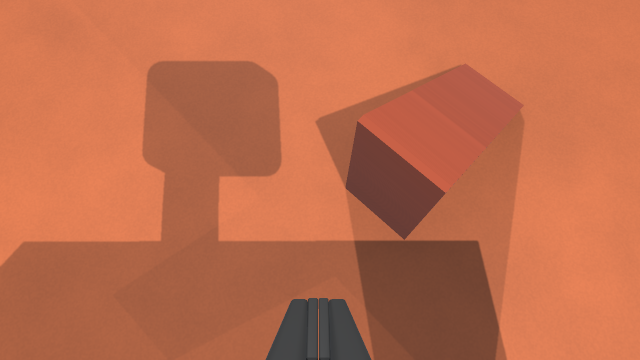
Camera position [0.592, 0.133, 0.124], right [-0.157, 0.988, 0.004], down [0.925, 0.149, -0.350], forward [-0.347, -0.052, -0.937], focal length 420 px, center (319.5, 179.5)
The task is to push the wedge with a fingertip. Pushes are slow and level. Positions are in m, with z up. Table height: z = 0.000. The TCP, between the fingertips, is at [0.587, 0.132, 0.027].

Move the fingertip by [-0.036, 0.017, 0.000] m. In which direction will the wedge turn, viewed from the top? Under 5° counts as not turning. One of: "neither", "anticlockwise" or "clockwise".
neither

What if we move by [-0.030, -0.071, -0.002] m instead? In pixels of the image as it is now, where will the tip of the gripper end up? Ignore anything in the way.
[62, 150]
